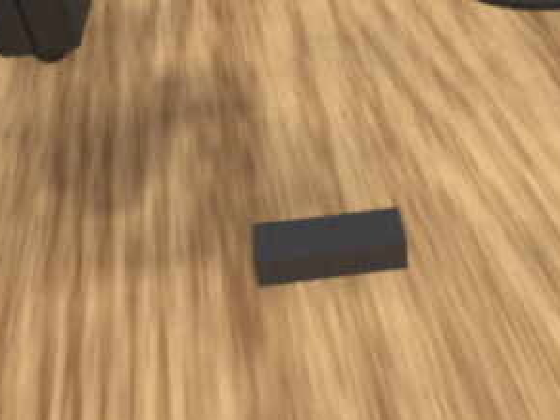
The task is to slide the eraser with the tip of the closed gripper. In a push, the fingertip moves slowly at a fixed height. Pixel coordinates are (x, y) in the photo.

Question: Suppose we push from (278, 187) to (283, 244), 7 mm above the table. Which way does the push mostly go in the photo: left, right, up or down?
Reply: down

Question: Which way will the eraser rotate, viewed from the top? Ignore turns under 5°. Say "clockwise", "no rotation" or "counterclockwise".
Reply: counterclockwise
